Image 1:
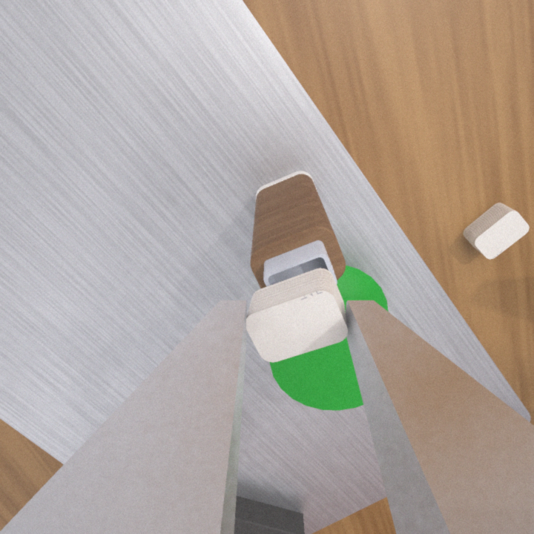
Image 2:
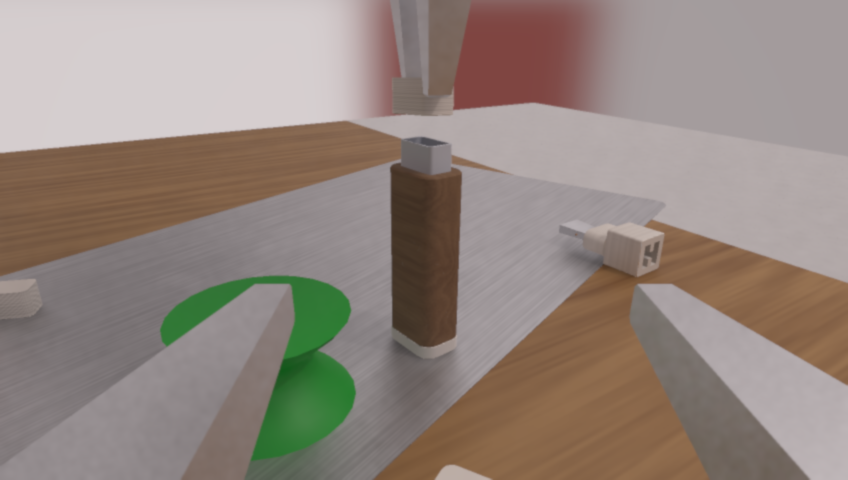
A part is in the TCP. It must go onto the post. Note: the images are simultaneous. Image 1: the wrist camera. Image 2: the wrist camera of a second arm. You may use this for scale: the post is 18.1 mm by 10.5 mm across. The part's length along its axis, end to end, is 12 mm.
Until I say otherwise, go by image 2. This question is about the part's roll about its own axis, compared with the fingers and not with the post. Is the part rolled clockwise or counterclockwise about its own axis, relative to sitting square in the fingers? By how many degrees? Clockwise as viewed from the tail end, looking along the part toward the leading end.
24° counterclockwise
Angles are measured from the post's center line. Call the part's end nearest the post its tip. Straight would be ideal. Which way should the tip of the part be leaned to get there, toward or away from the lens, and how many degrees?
Away from the lens, 6°
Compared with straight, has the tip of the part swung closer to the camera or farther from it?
closer
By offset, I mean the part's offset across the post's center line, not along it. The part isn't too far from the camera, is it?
Yes, it is.
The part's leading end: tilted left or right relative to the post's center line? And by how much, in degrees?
0°
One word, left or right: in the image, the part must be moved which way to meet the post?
right
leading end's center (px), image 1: (297,301)
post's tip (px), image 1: (300,280)
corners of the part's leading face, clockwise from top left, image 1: (248,293), (328,264), (347,310), (270,336)
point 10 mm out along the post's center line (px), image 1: (303,299)
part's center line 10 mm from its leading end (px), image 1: (296,322)
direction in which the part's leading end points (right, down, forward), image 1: [0.10, -0.39, 0.91]
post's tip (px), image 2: (426,141)
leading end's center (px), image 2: (422,114)
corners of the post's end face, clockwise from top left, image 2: (399,139), (421,135), (453,143), (430,147)
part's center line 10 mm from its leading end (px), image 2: (422,84)
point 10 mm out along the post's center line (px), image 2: (426,113)
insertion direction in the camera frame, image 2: [-0.01, 0.93, 0.37]
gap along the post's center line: 9 mm
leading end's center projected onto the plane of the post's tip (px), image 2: (422,140)
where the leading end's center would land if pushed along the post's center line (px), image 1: (295,284)
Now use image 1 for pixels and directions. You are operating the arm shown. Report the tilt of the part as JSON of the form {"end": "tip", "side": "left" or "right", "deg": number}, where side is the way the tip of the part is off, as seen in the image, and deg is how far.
{"end": "tip", "side": "right", "deg": 5}
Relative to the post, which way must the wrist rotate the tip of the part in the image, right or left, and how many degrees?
Left, 5 degrees
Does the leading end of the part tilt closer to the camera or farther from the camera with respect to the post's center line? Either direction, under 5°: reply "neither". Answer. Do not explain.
neither
